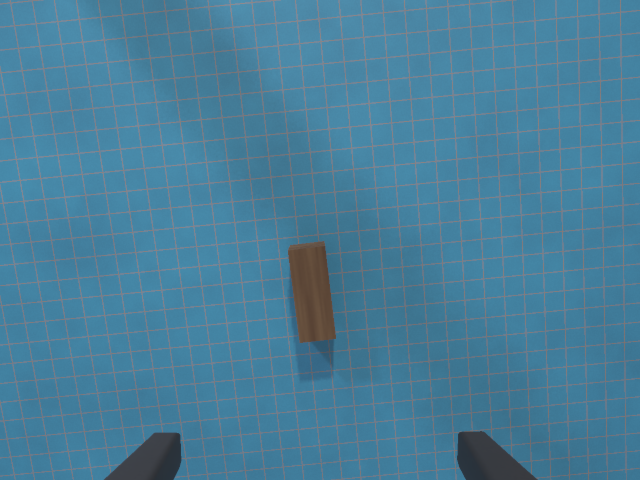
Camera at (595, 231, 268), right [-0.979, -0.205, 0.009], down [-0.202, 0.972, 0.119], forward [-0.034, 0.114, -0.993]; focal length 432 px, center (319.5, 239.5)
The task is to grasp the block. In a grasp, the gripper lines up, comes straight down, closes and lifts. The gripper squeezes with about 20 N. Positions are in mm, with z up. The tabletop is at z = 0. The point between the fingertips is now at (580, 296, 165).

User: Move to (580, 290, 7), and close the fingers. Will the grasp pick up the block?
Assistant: Yes.

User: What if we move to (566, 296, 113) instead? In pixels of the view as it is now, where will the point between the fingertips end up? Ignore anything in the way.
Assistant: (354, 372)

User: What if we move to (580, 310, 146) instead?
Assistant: (309, 452)

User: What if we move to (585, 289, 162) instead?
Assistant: (305, 416)

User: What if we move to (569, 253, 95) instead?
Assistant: (366, 255)

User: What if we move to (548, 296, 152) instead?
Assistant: (427, 442)

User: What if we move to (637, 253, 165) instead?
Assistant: (123, 242)
